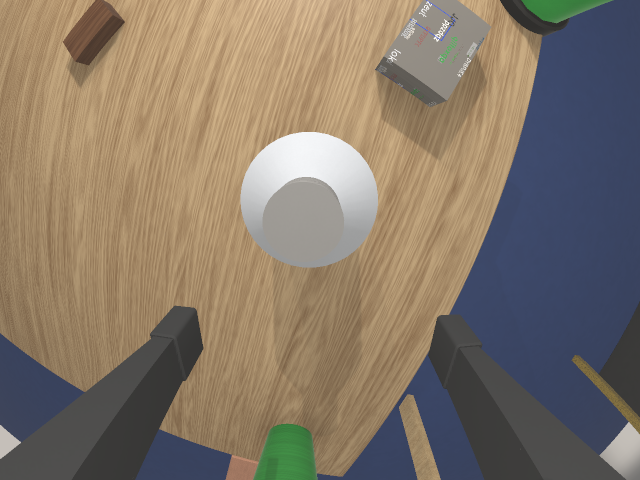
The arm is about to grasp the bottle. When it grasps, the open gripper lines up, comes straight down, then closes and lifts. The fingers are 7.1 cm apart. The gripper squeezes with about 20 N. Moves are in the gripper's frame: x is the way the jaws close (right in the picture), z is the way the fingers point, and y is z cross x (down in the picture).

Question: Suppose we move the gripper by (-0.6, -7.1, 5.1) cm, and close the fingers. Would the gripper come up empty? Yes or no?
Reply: Yes

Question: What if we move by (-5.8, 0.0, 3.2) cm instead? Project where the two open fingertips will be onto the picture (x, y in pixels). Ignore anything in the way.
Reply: (113, 276) and (260, 288)

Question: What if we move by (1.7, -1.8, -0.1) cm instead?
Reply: (247, 279) and (493, 282)
